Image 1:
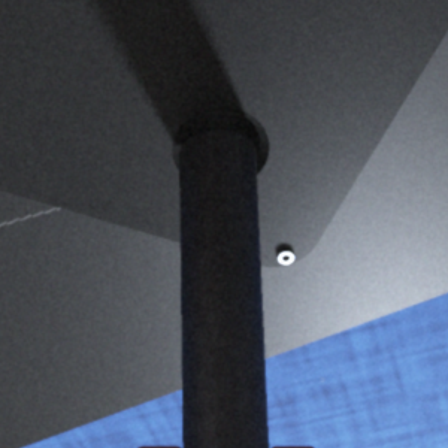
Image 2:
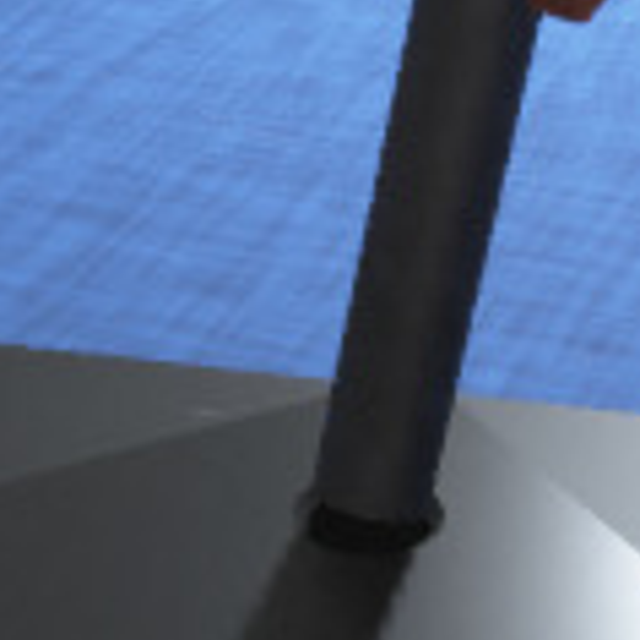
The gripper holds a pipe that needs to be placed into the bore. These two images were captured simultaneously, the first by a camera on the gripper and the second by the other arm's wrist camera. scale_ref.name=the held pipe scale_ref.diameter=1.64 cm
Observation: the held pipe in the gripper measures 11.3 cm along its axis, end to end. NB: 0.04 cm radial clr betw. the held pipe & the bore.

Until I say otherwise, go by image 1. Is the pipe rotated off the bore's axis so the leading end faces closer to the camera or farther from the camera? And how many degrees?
closer, 18 degrees
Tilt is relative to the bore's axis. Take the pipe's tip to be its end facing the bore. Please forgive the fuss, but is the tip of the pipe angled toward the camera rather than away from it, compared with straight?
Yes
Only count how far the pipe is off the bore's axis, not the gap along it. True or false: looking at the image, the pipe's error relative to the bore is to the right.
False
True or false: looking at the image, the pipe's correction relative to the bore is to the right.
True
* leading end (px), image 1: (217, 154)
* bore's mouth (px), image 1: (220, 150)
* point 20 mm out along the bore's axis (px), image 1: (223, 208)
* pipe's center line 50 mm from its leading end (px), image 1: (223, 367)
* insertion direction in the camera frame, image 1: [0.00, -0.77, 0.64]
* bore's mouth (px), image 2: (368, 513)
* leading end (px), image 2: (369, 500)
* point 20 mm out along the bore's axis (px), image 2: (370, 383)
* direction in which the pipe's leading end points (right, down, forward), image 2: [-0.22, 0.90, 0.38]
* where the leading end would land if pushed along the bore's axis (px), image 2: (369, 517)
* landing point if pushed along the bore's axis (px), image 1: (217, 147)
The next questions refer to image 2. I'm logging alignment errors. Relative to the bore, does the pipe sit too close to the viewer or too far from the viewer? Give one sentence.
It sits too close to the viewer.
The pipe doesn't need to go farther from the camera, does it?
Yes, it does.
